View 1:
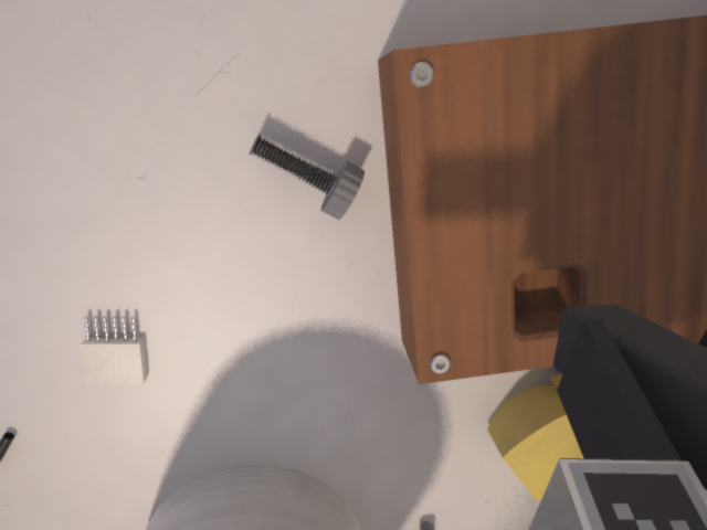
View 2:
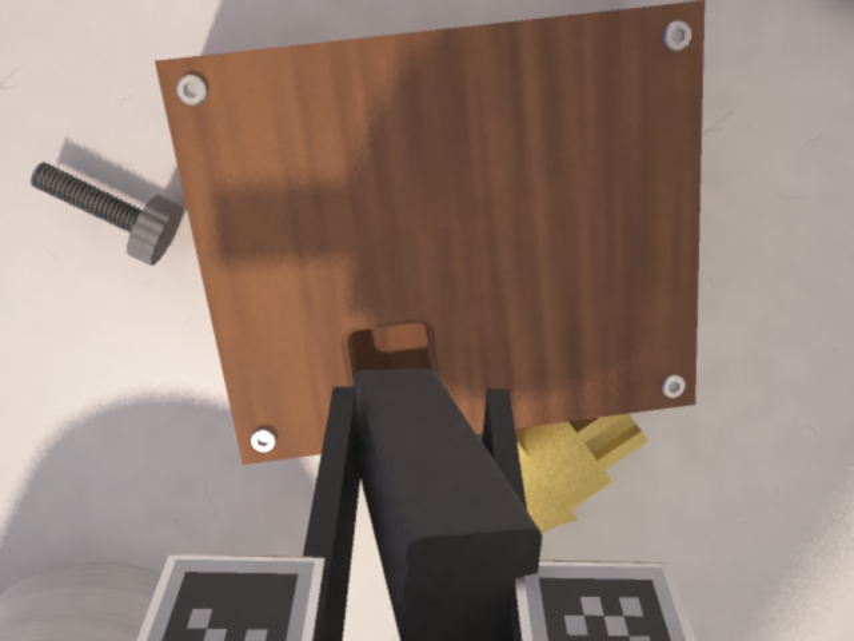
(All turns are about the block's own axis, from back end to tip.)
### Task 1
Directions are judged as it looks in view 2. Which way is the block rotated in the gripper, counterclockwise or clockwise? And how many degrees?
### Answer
clockwise, 3°
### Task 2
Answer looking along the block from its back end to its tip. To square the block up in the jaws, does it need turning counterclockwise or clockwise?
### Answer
counterclockwise
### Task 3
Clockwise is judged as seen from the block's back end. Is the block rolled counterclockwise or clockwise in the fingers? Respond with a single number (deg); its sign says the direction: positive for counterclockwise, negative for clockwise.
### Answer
-3
